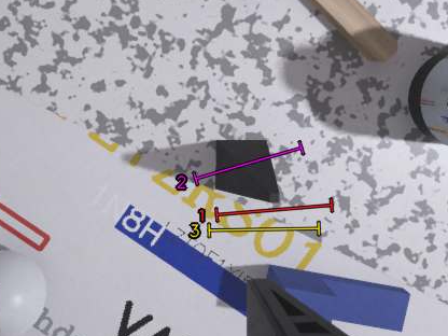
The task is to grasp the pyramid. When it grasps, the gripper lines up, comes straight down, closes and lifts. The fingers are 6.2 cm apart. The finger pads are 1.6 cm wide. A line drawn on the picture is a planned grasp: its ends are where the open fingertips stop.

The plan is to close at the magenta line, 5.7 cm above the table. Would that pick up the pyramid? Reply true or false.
false
